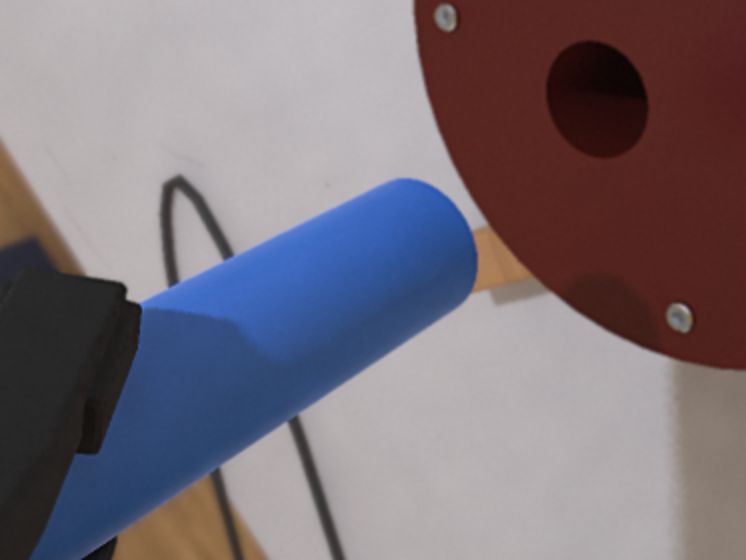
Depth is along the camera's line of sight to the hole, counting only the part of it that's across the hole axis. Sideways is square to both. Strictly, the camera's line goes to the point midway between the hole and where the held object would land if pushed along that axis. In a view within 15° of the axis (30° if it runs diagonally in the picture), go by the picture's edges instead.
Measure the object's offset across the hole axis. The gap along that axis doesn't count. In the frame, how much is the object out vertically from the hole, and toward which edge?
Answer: 8.3 mm, toward the bottom edge
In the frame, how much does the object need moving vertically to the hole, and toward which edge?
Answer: 8.3 mm, toward the top edge
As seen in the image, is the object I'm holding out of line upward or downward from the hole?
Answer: downward
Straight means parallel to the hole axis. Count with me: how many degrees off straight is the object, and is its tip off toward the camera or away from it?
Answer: 3.9 degrees, away from the camera.
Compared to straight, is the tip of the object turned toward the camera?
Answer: No
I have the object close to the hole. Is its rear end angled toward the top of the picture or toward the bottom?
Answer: Bottom
